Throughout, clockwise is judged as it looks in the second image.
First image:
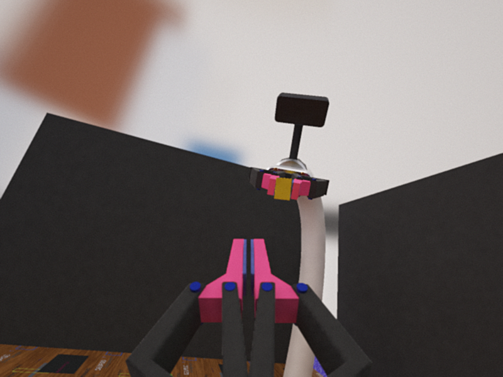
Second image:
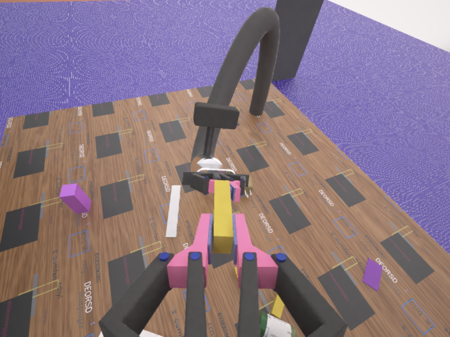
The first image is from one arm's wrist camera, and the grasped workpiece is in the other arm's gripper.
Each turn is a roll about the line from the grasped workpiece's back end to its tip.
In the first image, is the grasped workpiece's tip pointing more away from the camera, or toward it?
Toward
